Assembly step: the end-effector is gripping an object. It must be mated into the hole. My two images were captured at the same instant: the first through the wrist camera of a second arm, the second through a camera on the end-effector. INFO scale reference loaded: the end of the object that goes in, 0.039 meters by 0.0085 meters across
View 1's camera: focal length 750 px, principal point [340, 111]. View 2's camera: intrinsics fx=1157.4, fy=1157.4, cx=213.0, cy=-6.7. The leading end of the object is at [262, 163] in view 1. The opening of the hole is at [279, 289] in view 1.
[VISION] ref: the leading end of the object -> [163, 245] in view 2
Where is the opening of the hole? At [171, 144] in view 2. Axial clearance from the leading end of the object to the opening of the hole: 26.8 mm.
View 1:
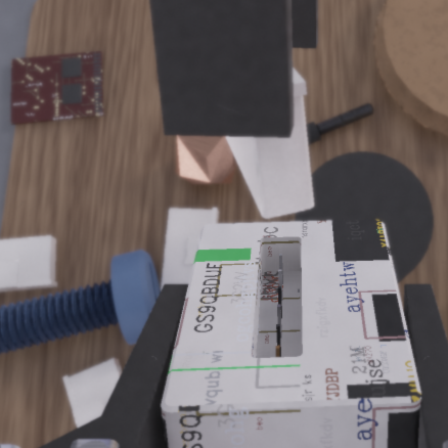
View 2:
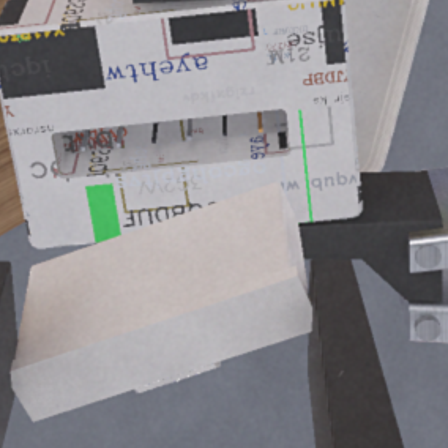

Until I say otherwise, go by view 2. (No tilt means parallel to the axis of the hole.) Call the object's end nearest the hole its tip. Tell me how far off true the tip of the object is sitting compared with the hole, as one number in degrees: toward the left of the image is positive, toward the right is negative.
2°

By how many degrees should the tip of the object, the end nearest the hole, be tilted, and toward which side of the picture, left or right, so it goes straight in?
2° to the right

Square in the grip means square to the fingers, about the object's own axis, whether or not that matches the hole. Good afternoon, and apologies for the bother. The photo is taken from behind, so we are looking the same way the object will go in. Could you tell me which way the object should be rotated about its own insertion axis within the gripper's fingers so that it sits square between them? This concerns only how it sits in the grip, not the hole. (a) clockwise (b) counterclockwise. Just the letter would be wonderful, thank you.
a

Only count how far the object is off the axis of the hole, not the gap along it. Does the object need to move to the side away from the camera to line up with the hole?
No

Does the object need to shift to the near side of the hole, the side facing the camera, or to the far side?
near

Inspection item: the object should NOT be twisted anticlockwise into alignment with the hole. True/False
True

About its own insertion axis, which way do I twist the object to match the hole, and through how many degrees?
Clockwise, through 15 degrees.

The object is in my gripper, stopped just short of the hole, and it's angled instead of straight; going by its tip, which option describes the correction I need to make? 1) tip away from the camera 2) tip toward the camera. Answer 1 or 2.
1

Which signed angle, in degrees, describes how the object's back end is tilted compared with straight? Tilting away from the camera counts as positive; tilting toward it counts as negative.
+4°
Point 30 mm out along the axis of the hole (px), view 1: [274, 148]
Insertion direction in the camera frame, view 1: [0.00, 0.93, 0.36]
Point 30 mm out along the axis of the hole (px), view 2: [162, 244]
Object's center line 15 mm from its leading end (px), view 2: [162, 315]
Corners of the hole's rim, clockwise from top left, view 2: [50, 133], [286, 108], [291, 155], [59, 179]
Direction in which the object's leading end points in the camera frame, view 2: [-0.03, -0.42, 0.91]
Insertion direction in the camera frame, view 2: [0.01, -0.35, 0.93]
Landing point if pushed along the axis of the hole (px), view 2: [171, 155]
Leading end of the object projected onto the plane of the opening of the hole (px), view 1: [267, 289]

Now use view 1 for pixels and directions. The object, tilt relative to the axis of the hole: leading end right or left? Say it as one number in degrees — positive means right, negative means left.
4

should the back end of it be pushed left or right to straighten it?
right
